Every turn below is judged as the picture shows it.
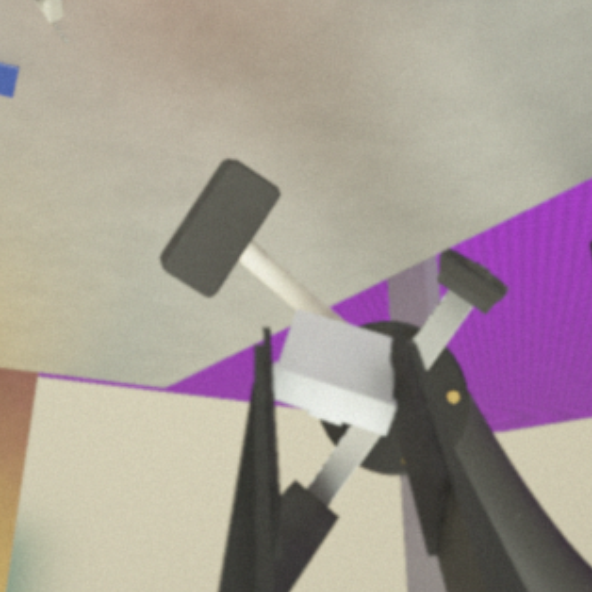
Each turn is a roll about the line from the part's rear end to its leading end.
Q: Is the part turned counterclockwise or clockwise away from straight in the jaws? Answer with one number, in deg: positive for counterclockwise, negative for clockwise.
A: -15
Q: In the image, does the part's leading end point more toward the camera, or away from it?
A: Away
